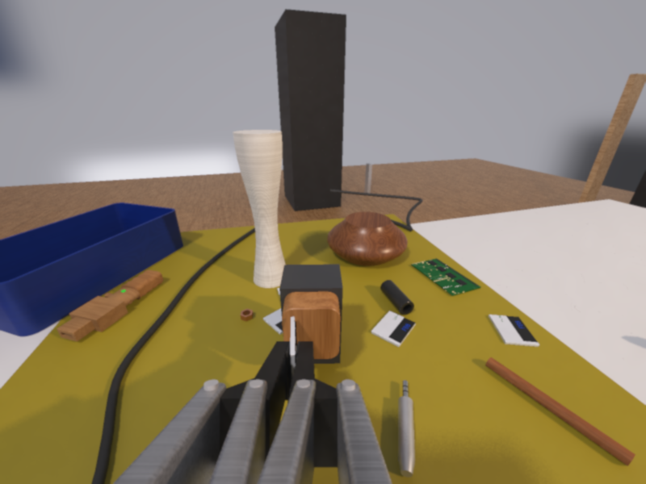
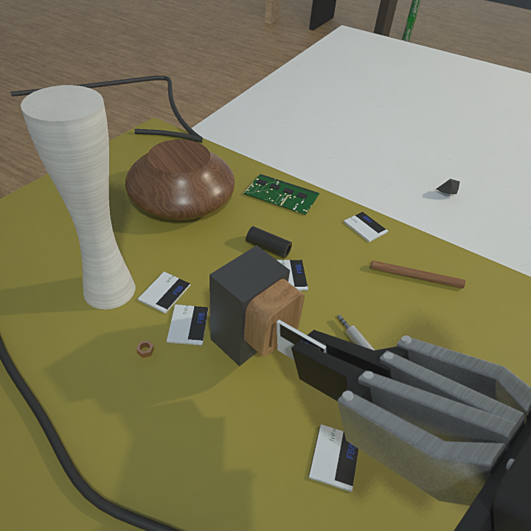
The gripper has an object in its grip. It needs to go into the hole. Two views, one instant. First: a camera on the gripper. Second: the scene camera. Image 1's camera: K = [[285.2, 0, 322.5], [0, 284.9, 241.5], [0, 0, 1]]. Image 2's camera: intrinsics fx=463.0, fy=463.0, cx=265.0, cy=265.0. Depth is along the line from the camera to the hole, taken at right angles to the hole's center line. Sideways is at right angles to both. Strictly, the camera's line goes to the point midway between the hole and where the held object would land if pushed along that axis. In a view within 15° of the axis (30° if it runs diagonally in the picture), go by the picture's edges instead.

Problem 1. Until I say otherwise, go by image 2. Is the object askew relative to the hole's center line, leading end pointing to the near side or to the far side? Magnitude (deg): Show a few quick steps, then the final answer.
If it were straight, the object would be seen about 69° from end-on
It's seen about 64° from end-on
Its tail end leans 69 - 64 = 5° to the near side, so its leading end points to the far side
So: 5° to the far side

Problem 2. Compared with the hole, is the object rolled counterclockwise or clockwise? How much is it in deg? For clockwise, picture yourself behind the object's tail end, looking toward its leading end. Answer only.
0°

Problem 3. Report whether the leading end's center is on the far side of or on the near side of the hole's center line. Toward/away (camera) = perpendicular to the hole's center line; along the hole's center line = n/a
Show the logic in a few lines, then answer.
Image 2: leading end at [278, 335], hole at [271, 336]
Image 1: leading end at [293, 335], hole at [294, 337]
Let g be the gap along the axis, d the offset away from image 2's camera, and s the offset downward in image 2
s ≈ -3.2 mm
In image 2 it looks 2.1 mm out along the axis: 0.93 g + 0.37 d = 2.1
In image 1 it looks -0.8 mm across the axis (right is positive): 0.6 d - 0.8 s = -0.8
Solving: g = 4.5 mm, d = -5.6 mm
So: Near side

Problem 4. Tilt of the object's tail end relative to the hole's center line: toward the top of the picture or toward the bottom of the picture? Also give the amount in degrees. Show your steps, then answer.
Leading end at [278, 335]
10 mm back along its center line: [291, 343]
If it were straight, that would be at [290, 345]
The difference has a component of 2.6 px toward the top of the picture
At about 1.78 px/mm, that's 2.6 / 1.78 = 1.5 mm
Its tail end leans asin(1.5 / 10) = 9° that way, so its leading end points toward the bottom of the picture
So: 9° up

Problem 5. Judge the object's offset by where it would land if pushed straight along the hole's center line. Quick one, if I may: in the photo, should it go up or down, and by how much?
Down, 3.2 mm

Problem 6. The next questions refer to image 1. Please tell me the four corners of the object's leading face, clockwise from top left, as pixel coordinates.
[290, 316], [294, 316], [296, 352], [292, 352]

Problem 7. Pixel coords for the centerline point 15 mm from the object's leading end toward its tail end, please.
[293, 352]

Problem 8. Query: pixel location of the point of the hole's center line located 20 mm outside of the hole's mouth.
[292, 365]

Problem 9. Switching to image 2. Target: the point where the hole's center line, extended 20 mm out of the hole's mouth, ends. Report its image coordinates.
[296, 358]

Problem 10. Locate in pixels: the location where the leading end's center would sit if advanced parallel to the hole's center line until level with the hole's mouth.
[272, 330]

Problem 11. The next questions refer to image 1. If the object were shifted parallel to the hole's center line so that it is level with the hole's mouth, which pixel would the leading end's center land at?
[293, 329]

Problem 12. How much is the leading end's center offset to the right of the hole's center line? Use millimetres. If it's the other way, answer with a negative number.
-0.9
